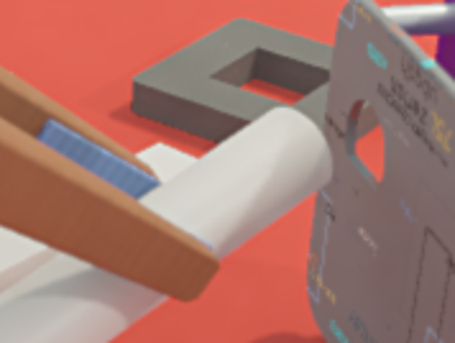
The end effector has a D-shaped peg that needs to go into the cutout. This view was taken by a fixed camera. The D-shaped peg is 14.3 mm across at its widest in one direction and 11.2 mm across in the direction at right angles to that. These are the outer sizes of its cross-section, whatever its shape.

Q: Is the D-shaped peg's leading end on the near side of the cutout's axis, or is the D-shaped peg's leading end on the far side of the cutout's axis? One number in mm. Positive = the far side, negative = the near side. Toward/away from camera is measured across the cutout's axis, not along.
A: -4.8

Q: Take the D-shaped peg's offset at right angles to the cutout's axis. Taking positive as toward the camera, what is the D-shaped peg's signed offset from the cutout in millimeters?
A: +4.8 mm

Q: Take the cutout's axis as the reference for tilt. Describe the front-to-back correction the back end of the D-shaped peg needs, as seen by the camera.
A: Leaning away from the camera

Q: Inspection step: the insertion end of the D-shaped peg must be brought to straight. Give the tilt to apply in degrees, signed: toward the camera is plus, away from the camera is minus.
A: 19.2°

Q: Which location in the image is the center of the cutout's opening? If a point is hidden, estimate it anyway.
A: (364,147)

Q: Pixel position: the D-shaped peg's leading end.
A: (297,149)

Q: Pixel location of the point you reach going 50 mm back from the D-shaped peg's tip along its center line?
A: (62,313)

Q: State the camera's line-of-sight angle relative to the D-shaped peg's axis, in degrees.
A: 53.6°

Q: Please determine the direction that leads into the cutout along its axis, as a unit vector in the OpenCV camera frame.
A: [0.95, -0.10, 0.29]

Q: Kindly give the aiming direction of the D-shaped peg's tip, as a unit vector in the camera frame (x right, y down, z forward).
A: [0.70, -0.51, 0.51]

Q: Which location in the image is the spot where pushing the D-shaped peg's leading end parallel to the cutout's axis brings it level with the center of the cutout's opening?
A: (375,142)

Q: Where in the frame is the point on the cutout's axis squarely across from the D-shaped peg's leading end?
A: (286,154)
